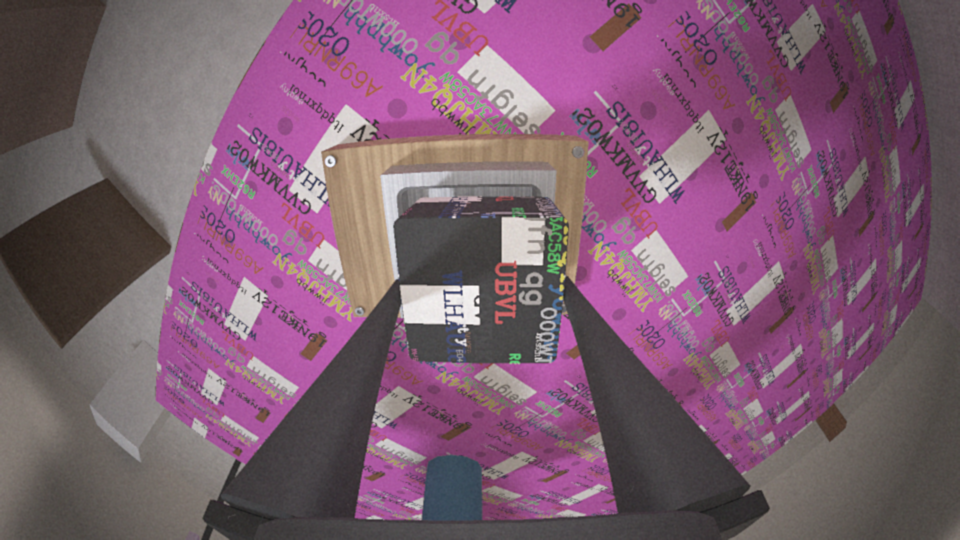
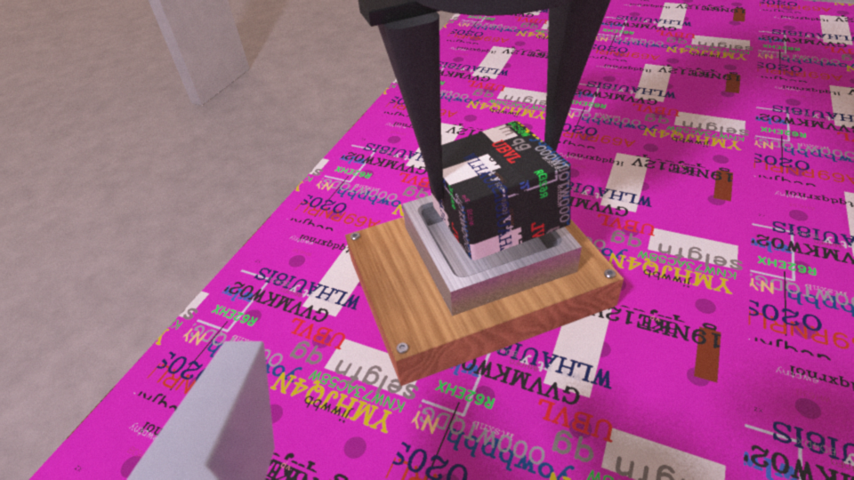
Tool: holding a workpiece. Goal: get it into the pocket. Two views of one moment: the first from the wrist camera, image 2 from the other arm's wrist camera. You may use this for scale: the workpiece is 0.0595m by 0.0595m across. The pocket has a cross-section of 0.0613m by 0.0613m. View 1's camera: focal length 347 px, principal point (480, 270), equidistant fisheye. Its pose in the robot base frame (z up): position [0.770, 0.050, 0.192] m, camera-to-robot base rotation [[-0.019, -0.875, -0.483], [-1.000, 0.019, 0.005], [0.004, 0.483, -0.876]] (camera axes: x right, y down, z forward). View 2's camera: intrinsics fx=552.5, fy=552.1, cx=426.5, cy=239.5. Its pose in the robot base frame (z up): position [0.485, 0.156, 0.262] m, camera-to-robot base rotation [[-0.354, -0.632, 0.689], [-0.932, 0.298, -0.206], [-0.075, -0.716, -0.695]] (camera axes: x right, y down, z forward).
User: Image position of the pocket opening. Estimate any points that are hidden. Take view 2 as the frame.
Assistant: (486, 224)
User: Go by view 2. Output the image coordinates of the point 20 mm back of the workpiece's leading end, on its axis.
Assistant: (495, 185)
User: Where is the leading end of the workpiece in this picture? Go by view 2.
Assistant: (498, 214)
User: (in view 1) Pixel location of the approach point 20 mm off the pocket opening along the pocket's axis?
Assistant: (469, 272)
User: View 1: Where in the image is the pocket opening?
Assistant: (470, 251)
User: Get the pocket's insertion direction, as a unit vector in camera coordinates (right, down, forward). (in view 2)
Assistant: [0.07, 0.72, 0.69]
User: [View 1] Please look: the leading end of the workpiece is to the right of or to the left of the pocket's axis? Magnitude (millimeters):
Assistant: 6.8 mm right
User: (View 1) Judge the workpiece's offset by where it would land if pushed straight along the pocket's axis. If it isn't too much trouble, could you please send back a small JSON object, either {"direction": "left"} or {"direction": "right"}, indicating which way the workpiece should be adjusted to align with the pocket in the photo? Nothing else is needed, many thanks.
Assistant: {"direction": "left"}
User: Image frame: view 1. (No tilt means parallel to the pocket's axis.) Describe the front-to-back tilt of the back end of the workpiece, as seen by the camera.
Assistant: Leaning toward the camera
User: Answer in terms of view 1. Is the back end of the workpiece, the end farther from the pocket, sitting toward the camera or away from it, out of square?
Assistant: Toward the camera
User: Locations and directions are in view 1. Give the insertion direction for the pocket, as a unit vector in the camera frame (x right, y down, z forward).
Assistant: [0.00, -0.48, 0.88]
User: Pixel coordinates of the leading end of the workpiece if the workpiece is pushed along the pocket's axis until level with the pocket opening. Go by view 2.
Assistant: (498, 222)
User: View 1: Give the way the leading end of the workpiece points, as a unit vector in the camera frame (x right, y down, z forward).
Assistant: [0.05, -0.38, 0.92]
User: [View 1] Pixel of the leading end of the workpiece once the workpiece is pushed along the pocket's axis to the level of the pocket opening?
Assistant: (484, 254)
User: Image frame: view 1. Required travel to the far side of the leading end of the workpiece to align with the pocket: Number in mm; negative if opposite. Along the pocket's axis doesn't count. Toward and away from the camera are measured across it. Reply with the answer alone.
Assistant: -1.5
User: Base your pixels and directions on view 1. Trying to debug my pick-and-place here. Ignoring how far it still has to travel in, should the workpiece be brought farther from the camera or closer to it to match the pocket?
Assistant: Closer
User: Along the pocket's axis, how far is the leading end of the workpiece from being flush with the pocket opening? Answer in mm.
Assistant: 6.5 mm
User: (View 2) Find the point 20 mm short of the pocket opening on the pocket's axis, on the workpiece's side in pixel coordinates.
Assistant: (486, 197)
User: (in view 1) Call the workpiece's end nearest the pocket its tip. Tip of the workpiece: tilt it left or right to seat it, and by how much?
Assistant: Left by 3°
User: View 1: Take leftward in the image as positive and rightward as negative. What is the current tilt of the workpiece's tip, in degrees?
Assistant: -3°
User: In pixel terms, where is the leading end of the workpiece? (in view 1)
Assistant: (484, 260)
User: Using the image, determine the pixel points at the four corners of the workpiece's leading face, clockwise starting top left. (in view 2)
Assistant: (432, 205), (520, 174), (573, 224), (472, 262)
